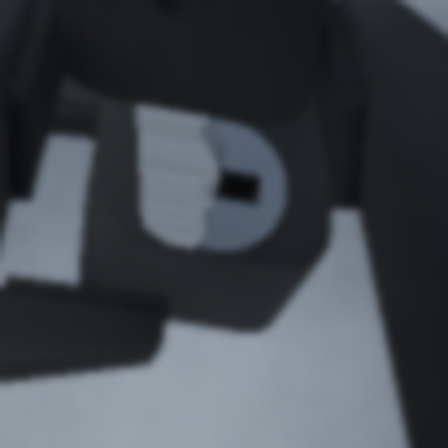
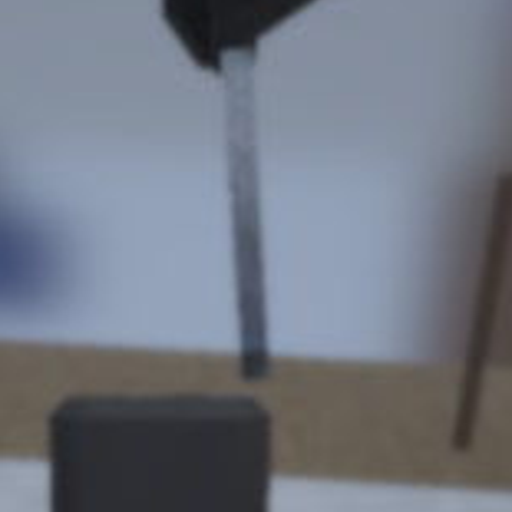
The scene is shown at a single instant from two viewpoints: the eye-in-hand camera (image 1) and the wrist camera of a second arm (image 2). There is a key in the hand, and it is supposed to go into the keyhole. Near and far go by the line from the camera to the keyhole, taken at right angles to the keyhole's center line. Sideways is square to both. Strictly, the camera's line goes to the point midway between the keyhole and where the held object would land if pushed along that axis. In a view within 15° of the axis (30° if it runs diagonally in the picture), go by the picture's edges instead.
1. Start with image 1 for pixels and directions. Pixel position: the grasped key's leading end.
[183, 233]
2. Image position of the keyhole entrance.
[220, 184]
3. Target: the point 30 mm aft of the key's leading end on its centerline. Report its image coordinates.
[186, 78]
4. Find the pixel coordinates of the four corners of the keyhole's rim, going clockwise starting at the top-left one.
[183, 162], [261, 175], [258, 206], [179, 192]
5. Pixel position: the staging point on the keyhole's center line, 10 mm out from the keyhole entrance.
[234, 149]
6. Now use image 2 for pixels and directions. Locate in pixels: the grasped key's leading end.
[255, 379]
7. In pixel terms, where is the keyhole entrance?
[189, 395]
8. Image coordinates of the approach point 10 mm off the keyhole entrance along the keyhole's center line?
[190, 292]
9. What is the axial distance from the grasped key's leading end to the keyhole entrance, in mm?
1.6 mm
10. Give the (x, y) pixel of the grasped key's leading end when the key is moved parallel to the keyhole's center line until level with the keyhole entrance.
[254, 396]
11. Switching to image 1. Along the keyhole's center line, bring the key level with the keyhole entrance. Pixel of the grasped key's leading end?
[181, 238]
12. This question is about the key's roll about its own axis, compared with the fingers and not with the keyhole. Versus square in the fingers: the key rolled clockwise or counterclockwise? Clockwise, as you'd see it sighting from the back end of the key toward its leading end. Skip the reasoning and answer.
clockwise
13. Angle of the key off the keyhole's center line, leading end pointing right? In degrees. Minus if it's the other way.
+7
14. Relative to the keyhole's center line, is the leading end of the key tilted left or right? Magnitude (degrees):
right, 7°
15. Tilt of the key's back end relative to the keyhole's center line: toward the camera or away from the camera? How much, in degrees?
away, 4°
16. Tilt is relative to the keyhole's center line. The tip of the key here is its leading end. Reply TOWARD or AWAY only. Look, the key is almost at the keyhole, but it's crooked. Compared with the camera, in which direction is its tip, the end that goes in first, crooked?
TOWARD
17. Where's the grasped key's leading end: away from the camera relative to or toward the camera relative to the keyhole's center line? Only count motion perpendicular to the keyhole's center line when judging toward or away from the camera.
toward
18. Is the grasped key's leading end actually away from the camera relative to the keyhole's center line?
no
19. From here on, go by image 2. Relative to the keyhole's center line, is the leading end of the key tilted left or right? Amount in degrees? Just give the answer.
right, 5°
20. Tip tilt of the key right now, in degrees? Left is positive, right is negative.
-5°
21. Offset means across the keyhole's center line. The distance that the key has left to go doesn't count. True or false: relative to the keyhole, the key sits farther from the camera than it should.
False
